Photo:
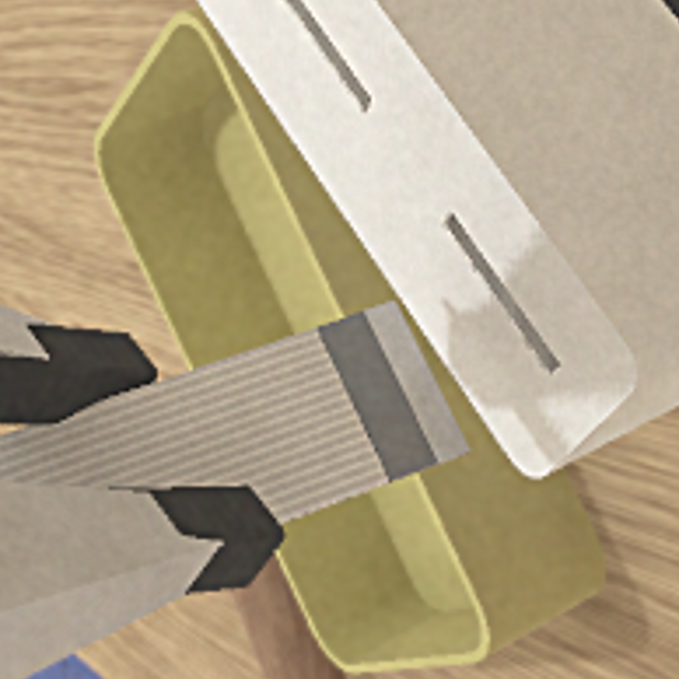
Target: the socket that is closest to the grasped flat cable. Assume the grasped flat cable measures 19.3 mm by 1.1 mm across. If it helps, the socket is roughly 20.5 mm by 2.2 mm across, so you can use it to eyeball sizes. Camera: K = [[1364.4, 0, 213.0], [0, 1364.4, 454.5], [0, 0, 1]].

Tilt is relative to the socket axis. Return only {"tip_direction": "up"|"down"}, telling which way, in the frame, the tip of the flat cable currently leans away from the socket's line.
{"tip_direction": "down"}
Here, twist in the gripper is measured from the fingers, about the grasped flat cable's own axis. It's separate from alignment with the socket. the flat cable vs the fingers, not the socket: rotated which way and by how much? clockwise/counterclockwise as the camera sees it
clockwise, 16.8°
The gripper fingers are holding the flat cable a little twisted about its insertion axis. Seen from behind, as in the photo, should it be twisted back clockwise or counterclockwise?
Counterclockwise
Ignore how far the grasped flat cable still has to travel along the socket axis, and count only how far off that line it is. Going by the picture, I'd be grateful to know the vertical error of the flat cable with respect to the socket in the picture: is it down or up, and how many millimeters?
Down, 5.1 mm
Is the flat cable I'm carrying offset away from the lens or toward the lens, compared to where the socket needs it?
It's offset away from the lens.
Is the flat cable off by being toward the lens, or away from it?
Away from the lens, 9.3 mm.
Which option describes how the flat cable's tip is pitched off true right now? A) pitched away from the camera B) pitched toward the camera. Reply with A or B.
B
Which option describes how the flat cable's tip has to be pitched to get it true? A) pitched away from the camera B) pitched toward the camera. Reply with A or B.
A
